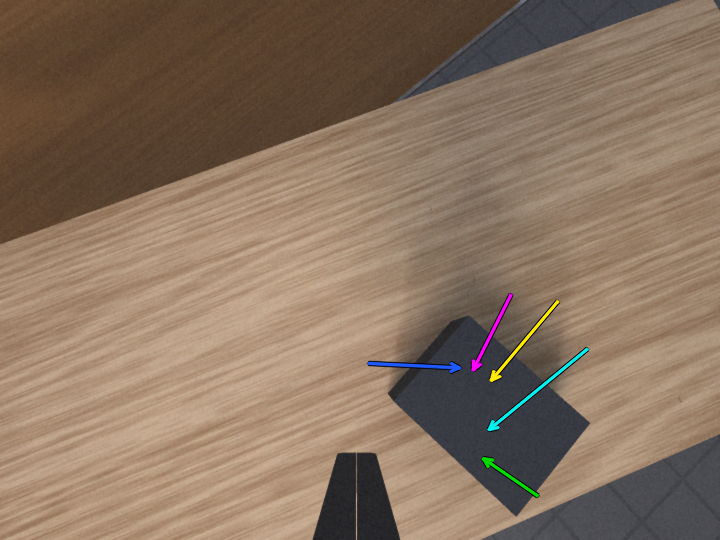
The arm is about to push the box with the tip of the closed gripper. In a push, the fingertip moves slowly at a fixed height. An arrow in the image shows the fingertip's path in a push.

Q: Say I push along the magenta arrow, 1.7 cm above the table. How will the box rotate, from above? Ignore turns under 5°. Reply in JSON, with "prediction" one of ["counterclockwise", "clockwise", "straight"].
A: {"prediction": "counterclockwise"}
